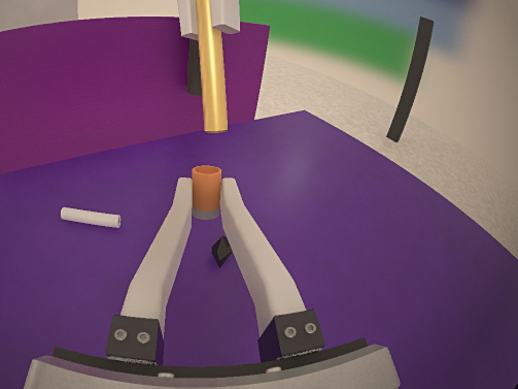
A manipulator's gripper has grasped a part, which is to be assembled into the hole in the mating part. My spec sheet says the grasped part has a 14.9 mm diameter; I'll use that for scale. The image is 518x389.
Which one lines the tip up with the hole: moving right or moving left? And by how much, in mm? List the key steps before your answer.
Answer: Tip at (216, 132), hole at (206, 169)
Gap along the axis ≈ 25.3 mm
Pushed straight in, it lands at (214, 170)
Its miss has a component of 7.7 px right
Scale that way ≈ 1.53 px/mm
Offset = 7.7 / 1.53 = 5.0 mm
Answer: left, 5.0 mm

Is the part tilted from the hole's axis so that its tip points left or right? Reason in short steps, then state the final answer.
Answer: Tip at (216, 132)
50 mm back along its center line: (211, 53)
If it were straight, that would be at (218, 52)
The difference has a component of 6.9 px left
At about 1.61 px/mm, that's 6.9 / 1.61 = 4.3 mm
Its tail end leans asin(4.3 / 50) = 5° that way, so its tip points right
Answer: right

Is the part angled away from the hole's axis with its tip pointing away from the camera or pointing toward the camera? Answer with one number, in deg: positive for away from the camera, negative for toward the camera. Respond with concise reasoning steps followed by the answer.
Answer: If it were straight, the part would be seen about 81° from end-on
It's seen about 85° from end-on
Its tail end leans 85 - 81 = 4° away from the camera, so its tip points toward the camera
Answer: -4
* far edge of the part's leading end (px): (216, 131)
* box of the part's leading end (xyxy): [206, 131, 225, 133]
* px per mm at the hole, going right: 1.5
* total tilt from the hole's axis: 6°
